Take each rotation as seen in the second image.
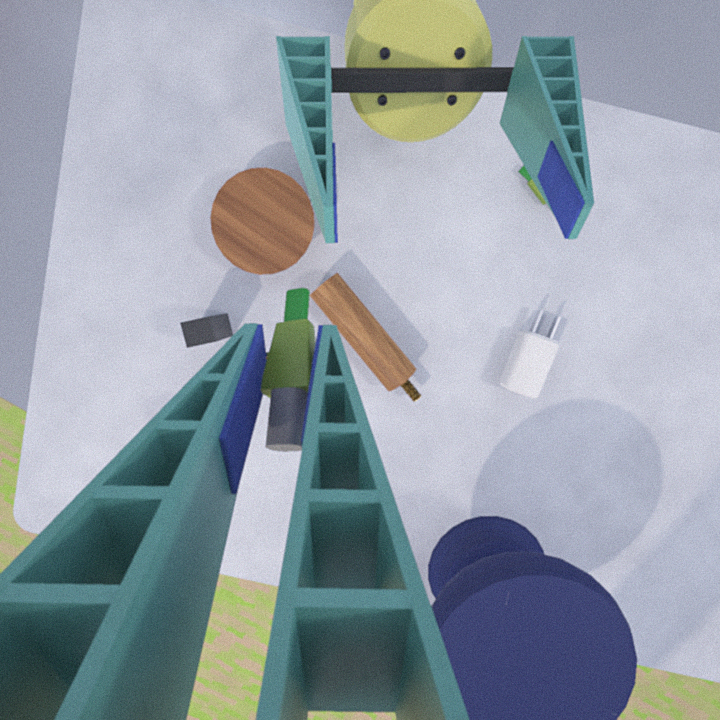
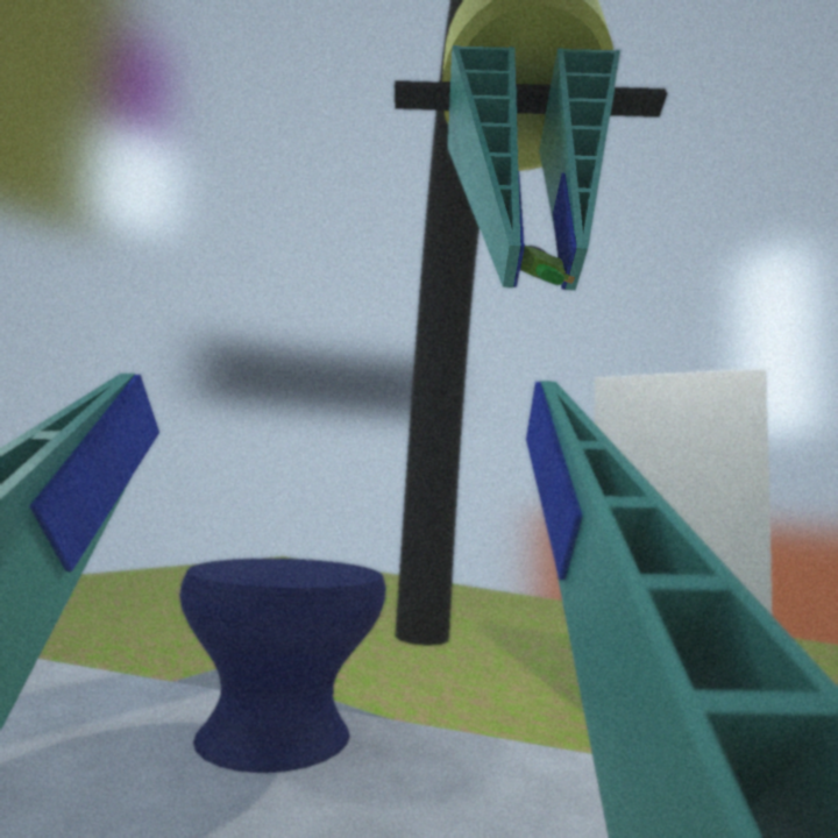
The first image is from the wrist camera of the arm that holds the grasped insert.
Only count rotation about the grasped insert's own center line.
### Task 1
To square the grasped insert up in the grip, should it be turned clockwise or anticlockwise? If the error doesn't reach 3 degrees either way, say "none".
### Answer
anticlockwise
